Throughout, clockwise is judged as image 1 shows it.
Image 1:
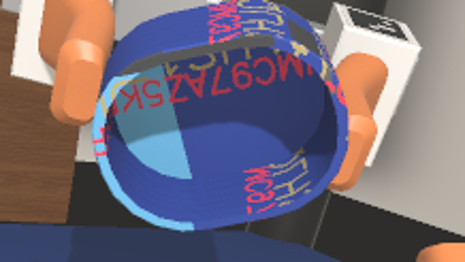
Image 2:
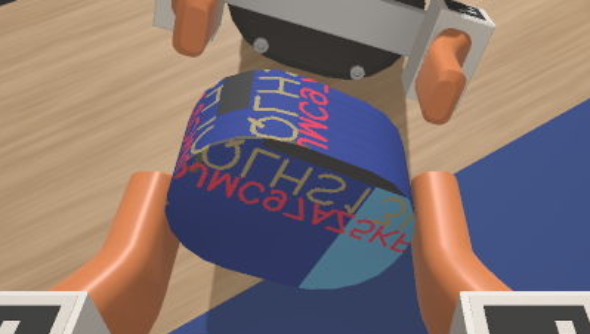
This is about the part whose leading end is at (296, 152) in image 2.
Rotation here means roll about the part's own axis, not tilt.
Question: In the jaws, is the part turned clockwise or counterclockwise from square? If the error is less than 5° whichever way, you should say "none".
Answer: Counterclockwise
